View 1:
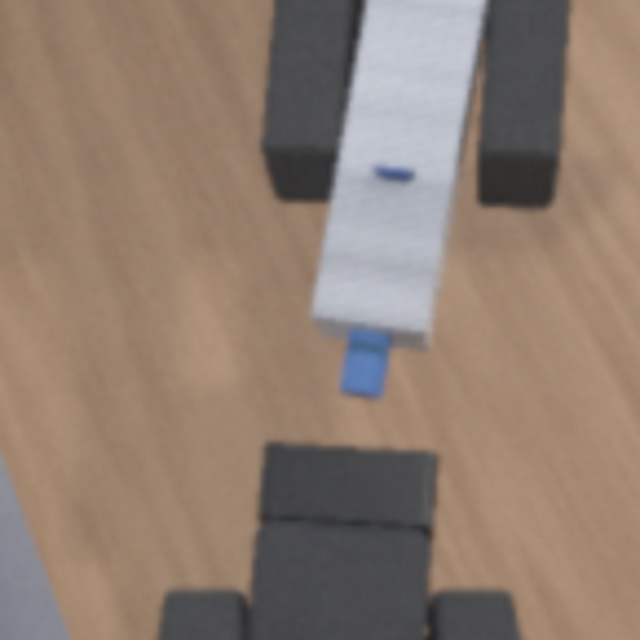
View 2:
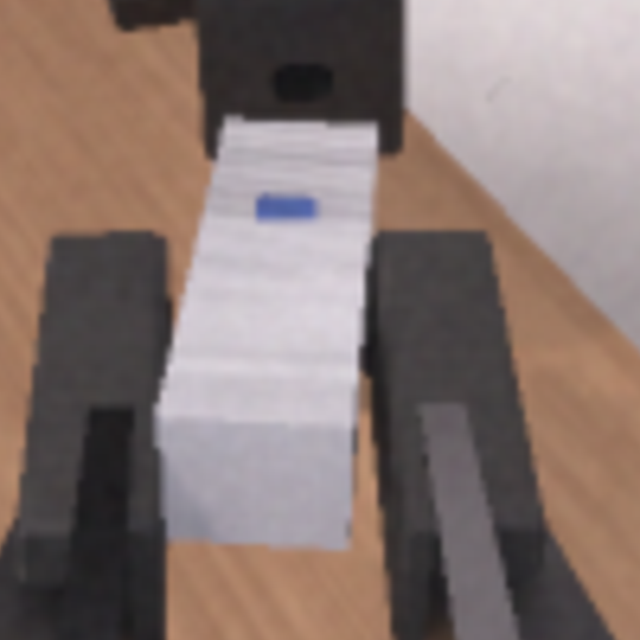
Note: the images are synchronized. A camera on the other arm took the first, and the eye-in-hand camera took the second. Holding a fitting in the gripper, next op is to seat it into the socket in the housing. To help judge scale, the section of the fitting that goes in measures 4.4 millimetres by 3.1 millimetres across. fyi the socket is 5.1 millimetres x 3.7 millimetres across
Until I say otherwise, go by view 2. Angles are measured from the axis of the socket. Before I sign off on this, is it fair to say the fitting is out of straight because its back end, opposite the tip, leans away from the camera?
No
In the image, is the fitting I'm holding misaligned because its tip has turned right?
Yes
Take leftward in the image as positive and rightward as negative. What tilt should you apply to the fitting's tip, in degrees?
6°
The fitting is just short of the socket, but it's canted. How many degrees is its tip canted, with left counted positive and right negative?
-6°
